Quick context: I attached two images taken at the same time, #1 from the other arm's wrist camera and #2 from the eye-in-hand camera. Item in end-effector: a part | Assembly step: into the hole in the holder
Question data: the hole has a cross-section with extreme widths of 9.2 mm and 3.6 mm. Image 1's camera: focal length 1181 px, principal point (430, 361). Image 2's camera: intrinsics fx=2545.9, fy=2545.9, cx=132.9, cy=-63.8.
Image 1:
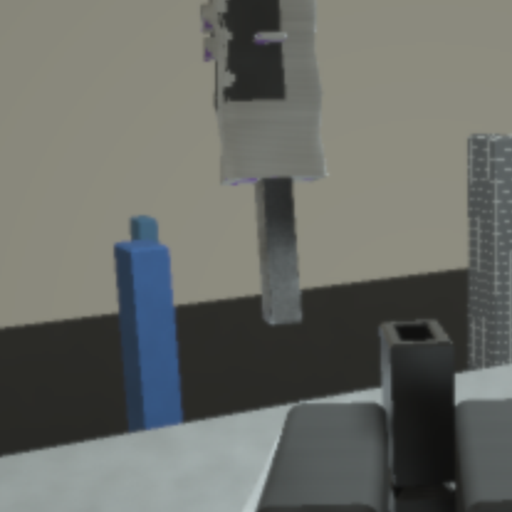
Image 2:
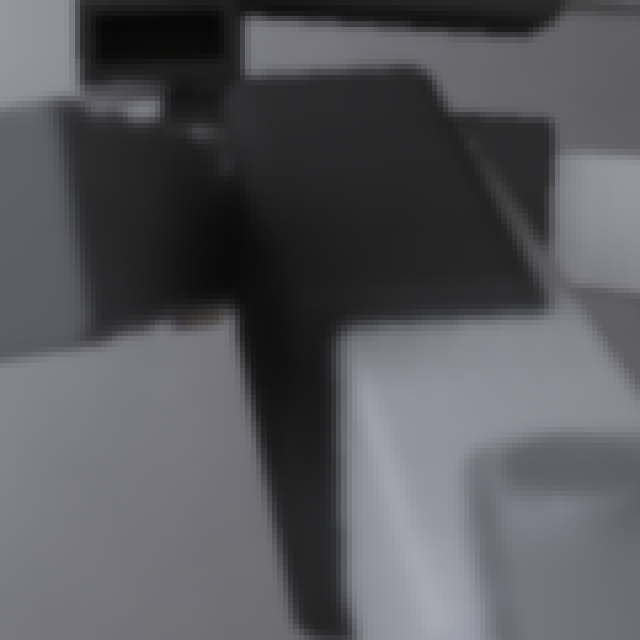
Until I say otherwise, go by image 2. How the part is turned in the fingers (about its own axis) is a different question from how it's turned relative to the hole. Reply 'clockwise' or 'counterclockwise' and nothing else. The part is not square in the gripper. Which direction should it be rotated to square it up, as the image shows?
clockwise
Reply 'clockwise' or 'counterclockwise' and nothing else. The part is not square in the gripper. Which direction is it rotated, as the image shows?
counterclockwise
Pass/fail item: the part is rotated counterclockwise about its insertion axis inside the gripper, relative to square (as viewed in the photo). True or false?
True
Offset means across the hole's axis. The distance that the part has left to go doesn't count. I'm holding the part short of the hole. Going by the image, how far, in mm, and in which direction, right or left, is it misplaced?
5.3 mm, right
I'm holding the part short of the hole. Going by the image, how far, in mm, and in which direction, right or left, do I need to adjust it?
5.3 mm, left
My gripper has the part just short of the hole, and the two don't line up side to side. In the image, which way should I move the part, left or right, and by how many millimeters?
Left, 5.3 mm
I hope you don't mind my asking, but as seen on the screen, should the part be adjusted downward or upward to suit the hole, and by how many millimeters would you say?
Upward, 13.7 mm
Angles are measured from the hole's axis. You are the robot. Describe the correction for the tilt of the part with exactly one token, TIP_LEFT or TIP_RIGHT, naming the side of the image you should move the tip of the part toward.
TIP_LEFT
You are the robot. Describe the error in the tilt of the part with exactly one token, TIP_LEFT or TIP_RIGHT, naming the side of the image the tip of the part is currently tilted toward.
TIP_RIGHT
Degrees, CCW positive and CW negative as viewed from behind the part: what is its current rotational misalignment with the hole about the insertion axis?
7°
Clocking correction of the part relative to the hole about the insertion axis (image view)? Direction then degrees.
CW 7 deg
